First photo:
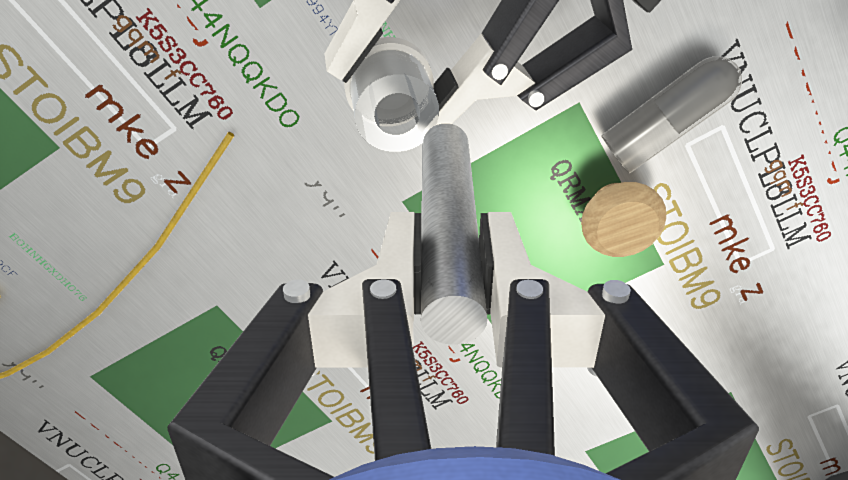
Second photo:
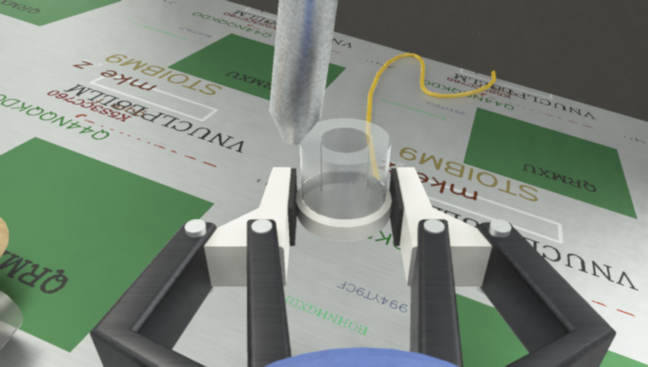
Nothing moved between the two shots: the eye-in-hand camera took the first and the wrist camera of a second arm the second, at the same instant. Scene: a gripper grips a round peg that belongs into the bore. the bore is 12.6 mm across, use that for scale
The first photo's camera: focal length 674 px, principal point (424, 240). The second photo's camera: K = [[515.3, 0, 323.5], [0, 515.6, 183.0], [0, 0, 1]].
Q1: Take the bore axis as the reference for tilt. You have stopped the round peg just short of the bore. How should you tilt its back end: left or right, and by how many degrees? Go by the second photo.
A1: Left, 8°
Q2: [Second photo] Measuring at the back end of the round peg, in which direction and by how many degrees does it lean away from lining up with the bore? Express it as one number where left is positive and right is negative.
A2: -8°
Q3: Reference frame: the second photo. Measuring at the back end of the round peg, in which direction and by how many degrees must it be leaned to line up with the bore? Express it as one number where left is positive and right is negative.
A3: +8°
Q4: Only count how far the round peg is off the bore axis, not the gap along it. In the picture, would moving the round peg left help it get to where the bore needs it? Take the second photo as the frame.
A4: No
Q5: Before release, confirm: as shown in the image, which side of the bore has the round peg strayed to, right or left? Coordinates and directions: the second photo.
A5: Left
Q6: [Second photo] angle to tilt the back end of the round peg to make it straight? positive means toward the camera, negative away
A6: +5°
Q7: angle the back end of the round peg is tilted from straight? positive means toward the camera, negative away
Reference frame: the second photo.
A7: -5°
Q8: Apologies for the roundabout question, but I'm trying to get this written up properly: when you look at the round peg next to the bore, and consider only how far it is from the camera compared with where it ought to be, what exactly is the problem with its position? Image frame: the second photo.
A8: It's too close to the camera
